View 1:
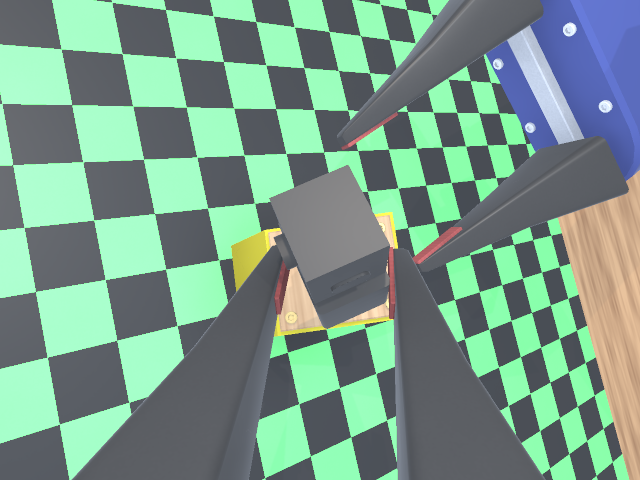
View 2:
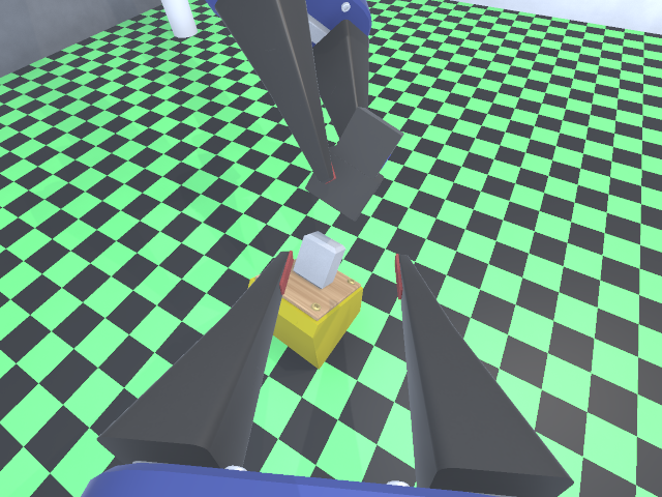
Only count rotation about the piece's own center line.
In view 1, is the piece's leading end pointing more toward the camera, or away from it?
away
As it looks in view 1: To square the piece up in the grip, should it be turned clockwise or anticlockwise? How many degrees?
clockwise, 27°
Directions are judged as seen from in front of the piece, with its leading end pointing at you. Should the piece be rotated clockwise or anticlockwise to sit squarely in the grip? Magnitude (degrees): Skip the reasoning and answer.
anticlockwise, 27°
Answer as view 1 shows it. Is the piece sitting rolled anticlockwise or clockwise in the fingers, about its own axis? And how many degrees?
anticlockwise, 27°
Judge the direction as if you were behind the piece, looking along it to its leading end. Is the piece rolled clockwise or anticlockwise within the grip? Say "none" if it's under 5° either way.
anticlockwise
